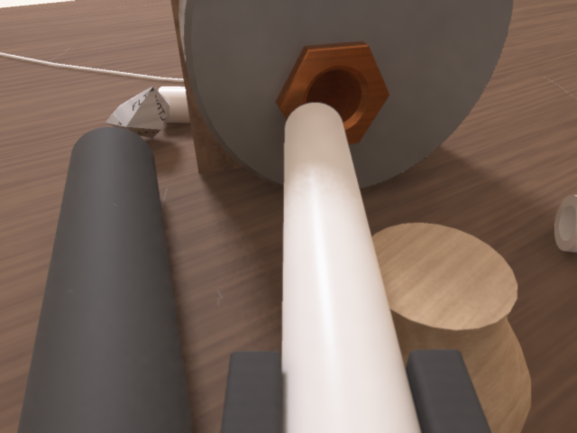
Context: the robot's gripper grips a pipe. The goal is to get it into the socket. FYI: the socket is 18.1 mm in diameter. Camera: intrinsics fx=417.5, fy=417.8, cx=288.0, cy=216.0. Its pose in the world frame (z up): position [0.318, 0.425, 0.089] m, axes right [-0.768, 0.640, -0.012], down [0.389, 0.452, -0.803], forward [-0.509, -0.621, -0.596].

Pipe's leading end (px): (313, 130)
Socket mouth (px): (336, 101)
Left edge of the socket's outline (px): (308, 103)
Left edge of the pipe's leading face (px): (284, 130)
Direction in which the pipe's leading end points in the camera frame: [0.00, -0.60, 0.80]
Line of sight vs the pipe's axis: 25°
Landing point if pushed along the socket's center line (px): (308, 122)

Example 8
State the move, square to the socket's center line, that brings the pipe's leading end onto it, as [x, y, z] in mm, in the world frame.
[-8.0, 3.8, 6.1]

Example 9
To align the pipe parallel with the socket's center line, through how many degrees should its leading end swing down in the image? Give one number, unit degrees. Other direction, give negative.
0

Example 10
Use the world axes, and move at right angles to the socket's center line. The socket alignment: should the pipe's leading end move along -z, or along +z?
+z

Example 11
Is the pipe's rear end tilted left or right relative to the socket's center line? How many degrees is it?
14° left

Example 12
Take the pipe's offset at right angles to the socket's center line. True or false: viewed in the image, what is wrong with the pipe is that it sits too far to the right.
False

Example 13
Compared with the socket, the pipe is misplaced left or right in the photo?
Left

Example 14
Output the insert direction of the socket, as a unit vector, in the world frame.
[-0.43, -0.90, 0.00]

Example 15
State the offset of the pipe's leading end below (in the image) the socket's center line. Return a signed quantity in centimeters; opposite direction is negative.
+0.62
